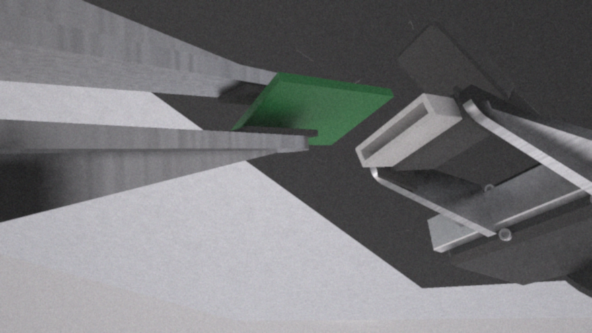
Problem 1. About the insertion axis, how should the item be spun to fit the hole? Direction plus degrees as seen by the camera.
CCW 3°
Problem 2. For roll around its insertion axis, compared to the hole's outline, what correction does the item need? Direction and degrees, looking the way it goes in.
Counterclockwise 3°
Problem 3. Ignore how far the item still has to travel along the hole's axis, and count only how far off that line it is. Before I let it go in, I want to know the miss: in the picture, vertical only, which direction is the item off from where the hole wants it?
Up
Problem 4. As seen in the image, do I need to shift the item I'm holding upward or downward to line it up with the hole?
downward
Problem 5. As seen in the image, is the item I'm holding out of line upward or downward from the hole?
upward
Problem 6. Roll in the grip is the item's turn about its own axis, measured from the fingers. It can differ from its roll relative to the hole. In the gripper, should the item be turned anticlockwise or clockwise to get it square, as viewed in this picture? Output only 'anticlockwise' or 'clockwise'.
clockwise
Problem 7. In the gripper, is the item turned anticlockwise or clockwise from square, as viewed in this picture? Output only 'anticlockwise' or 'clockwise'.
anticlockwise
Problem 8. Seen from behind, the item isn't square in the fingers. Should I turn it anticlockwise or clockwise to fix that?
clockwise
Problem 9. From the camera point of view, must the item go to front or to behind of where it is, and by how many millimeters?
To behind, 2.5 mm
